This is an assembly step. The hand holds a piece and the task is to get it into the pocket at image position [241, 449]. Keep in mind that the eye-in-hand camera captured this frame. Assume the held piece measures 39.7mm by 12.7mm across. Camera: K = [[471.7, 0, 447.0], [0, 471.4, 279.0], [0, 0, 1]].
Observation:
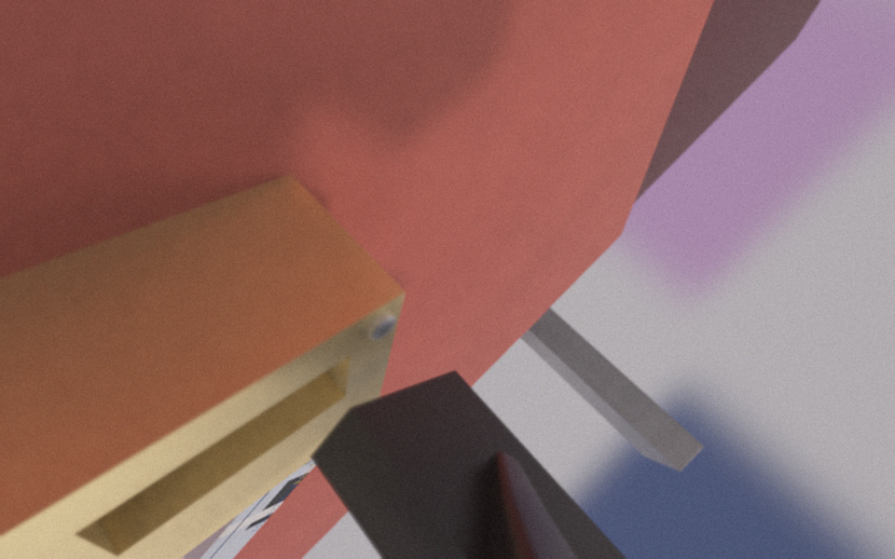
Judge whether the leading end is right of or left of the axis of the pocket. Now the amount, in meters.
right, 0.0260 m
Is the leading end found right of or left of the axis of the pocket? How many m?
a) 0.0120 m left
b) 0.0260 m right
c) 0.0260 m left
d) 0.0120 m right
b
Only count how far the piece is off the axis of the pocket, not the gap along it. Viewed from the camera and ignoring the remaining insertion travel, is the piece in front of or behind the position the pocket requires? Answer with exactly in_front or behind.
behind
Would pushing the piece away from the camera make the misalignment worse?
Yes
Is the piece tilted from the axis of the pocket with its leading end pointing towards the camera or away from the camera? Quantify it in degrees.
0°
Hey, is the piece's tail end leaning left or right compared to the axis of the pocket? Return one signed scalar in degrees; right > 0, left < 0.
-1
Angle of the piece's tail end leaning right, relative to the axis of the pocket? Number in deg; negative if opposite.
-1
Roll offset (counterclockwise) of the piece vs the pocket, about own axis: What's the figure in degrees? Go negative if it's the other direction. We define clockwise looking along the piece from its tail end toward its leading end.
-36
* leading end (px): [394, 406]
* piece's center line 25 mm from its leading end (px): [477, 507]
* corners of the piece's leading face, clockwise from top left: [349, 407], [455, 369], [424, 405], [309, 456]
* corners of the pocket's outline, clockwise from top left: [73, 534], [350, 354], [345, 396], [117, 556]
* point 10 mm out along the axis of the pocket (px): [273, 494]
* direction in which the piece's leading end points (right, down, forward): [-0.66, -0.67, 0.34]
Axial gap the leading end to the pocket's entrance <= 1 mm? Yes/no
no
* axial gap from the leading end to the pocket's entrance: 0.0101 m
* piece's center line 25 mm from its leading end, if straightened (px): [479, 505]
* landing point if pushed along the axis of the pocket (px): [364, 370]
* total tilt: 1°
